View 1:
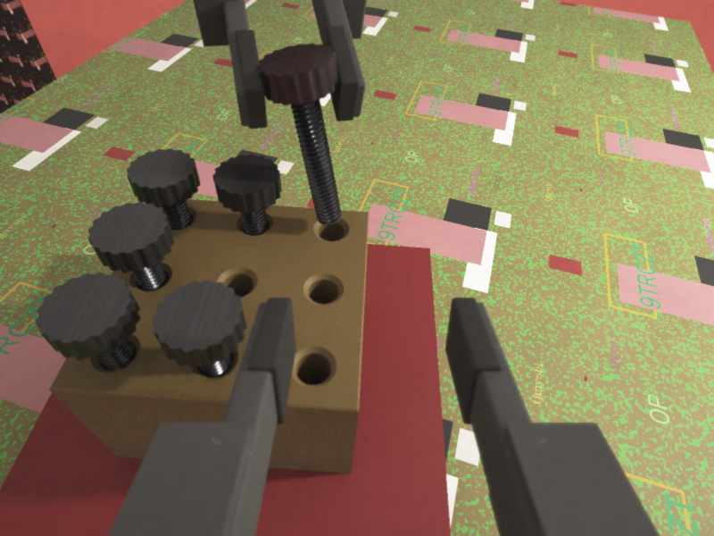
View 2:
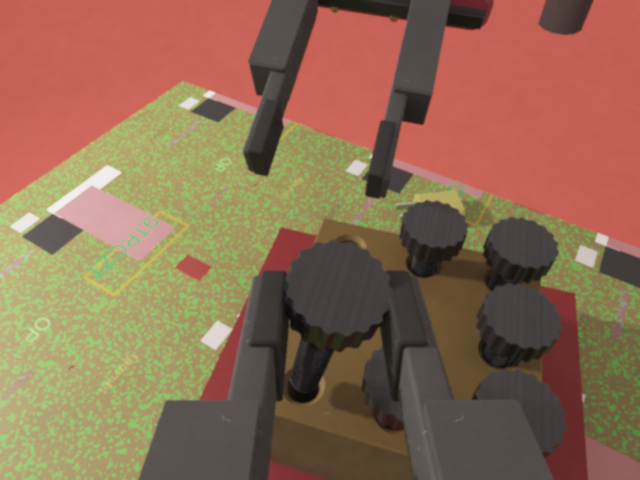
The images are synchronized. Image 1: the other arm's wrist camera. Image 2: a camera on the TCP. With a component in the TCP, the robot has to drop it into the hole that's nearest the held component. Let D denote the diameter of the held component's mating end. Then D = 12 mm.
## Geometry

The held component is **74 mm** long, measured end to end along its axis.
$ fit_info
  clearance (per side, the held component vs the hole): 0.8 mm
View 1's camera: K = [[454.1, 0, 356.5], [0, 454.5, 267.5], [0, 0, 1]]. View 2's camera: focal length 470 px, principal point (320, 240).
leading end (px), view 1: (329, 217)
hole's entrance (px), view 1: (331, 228)
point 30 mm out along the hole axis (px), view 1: (331, 179)
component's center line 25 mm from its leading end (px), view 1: (320, 173)
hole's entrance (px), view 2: (303, 384)
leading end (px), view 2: (304, 378)
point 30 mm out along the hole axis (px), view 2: (300, 349)
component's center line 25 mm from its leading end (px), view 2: (313, 354)
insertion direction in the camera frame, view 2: [0.00, 0.65, 0.76]
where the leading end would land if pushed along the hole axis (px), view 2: (305, 385)
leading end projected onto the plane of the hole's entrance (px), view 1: (329, 228)
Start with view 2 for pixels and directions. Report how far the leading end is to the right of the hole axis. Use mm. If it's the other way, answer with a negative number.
0.8
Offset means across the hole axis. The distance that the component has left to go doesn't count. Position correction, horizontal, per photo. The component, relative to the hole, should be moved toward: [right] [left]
Left
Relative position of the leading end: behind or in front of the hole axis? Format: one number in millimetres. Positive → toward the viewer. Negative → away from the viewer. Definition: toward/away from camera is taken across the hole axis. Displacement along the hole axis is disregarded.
0.4
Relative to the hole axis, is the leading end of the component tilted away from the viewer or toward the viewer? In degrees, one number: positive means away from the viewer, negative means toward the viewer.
6.1
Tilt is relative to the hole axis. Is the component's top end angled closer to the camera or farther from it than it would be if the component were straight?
It's angled closer to the camera.
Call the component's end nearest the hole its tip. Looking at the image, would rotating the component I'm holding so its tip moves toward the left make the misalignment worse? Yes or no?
Yes
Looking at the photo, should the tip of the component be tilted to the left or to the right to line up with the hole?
To the right.
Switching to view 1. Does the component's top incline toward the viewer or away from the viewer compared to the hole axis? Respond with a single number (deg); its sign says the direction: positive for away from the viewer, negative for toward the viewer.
3.6
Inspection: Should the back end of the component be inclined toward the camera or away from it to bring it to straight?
The back end should be inclined 3.6° toward the camera.
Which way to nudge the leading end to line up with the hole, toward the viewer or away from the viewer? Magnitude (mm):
0.2 mm toward
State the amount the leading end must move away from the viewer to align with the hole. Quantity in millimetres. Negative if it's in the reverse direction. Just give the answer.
-0.2
